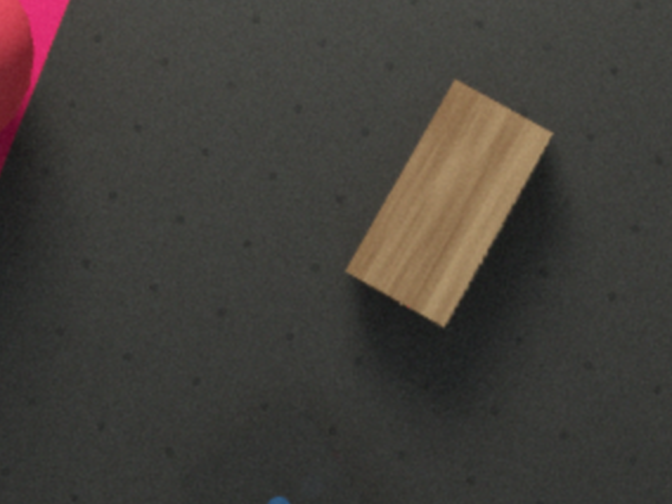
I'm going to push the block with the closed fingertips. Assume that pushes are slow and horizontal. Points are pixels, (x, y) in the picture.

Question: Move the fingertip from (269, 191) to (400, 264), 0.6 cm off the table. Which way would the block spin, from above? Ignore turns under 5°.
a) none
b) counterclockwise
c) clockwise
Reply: b
